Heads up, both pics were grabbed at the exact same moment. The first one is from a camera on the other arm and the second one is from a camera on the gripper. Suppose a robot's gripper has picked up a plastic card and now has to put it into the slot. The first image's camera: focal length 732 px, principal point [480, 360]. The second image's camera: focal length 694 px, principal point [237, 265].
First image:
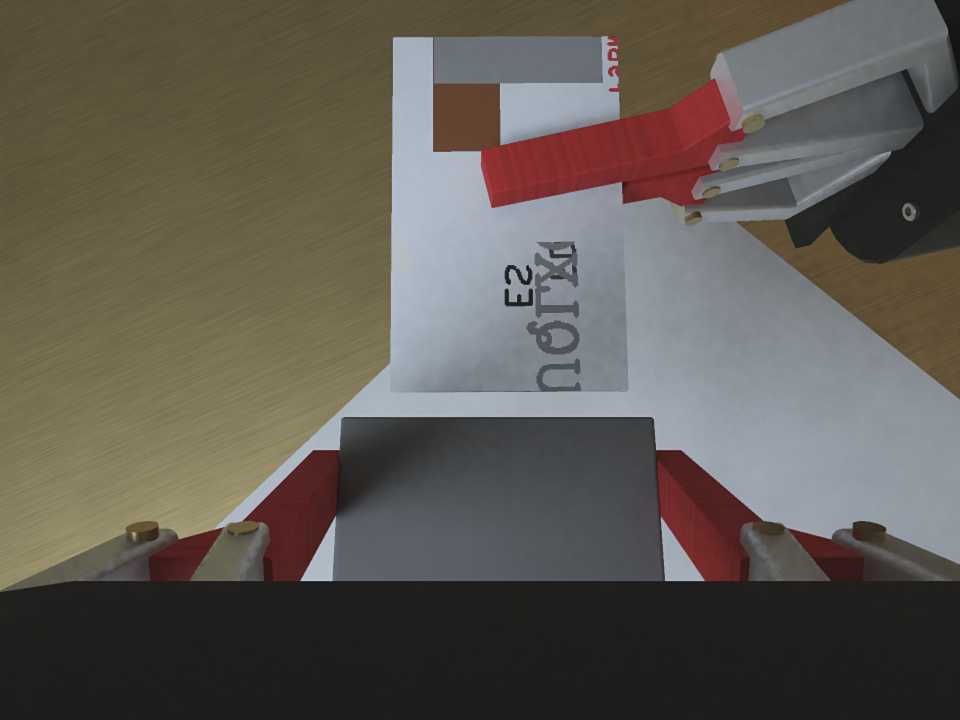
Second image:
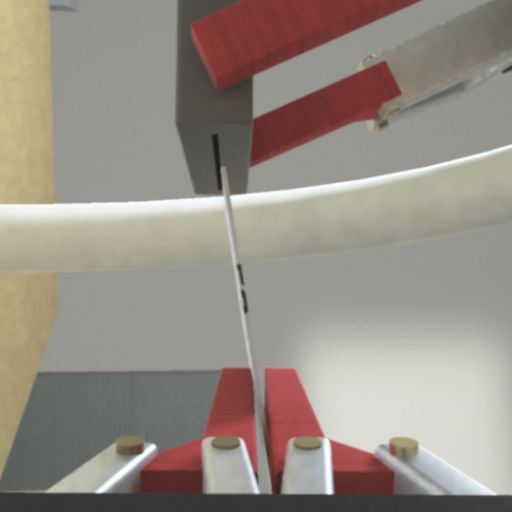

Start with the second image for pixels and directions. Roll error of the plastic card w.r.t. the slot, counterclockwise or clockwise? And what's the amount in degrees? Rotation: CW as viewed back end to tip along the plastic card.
0°
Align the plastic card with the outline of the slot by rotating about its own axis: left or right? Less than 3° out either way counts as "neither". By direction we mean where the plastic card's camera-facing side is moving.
neither
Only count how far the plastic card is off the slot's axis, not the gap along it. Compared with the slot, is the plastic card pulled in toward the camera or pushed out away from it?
Pulled in
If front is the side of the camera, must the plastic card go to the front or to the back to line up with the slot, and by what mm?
To the back, 2.9 mm.
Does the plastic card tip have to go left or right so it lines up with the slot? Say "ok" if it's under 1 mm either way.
Left
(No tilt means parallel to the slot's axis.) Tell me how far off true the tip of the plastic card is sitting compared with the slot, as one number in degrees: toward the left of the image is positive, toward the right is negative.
9°
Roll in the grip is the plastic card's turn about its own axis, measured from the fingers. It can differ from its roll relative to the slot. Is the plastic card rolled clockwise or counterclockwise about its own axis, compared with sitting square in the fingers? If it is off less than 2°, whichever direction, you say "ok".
ok
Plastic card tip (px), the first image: [509, 391]
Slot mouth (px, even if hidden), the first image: [496, 423]
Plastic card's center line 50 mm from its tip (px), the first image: [506, 180]
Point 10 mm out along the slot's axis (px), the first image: [496, 380]
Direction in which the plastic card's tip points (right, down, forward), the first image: [0.01, 0.99, -0.13]
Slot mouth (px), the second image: [218, 166]
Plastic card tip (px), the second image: [225, 192]
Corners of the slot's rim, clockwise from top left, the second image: [211, 135], [218, 135], [222, 189], [217, 189]
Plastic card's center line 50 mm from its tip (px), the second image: [258, 405]
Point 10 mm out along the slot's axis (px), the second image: [217, 207]
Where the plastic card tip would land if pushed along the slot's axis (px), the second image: [225, 163]
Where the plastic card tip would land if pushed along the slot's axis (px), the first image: [509, 421]
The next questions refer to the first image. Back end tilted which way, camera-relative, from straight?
Toward the camera.
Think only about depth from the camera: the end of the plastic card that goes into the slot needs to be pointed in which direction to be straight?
Toward the camera
